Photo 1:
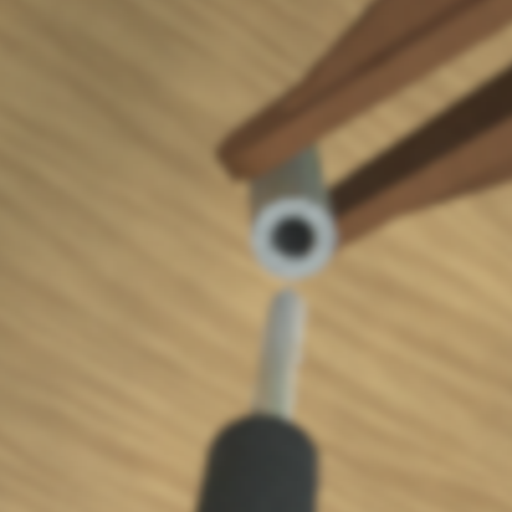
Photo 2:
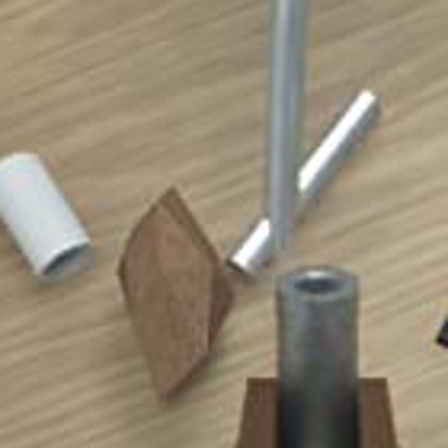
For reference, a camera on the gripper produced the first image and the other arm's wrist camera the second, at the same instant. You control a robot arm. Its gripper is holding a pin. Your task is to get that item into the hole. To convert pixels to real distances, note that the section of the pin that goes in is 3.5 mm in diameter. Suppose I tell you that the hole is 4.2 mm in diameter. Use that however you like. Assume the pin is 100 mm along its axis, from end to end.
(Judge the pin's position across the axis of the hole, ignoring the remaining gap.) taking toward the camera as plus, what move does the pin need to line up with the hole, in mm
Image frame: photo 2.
+2.7 mm

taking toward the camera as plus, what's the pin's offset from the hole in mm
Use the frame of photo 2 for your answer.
-2.7 mm

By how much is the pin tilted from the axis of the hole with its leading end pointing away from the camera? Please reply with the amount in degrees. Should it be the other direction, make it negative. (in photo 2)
-4

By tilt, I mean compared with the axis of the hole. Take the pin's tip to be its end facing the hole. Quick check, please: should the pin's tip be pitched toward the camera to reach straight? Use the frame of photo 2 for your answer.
No

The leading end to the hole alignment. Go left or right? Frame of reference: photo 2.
Right

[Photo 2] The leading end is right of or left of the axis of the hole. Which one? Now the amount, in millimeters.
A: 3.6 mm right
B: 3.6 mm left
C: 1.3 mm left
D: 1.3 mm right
B
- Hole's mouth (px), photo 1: (293, 239)
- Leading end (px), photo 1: (289, 288)
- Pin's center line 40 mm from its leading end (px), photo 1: (262, 467)
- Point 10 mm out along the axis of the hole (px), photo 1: (298, 276)
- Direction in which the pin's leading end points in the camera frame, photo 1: [0.09, -0.51, 0.86]
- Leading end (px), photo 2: (279, 261)
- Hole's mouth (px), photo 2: (317, 282)
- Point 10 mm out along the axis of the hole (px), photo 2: (317, 182)
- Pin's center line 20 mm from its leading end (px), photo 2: (288, 48)
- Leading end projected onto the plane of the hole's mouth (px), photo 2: (279, 270)
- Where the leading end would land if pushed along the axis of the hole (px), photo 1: (289, 284)
